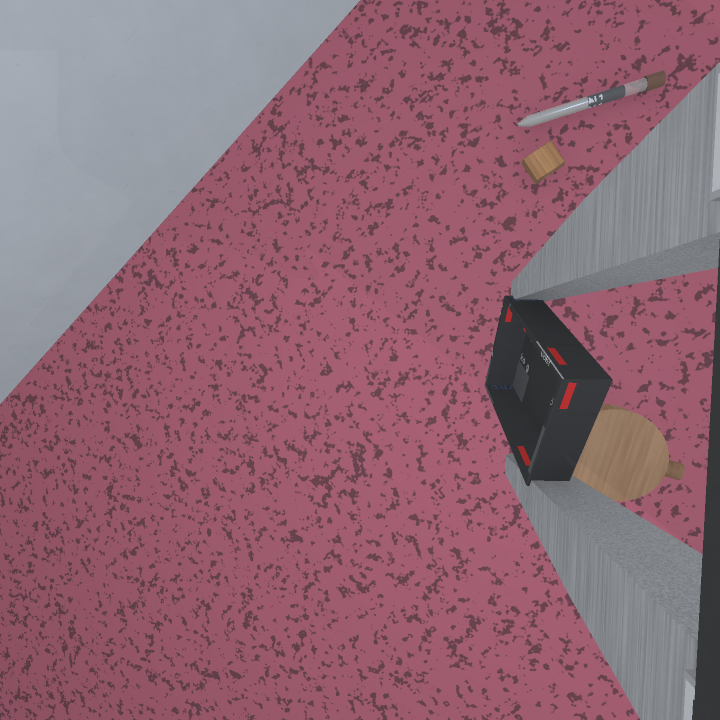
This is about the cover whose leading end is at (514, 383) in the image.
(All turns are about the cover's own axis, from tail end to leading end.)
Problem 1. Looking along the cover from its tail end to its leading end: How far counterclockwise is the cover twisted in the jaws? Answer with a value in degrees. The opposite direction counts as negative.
30.2
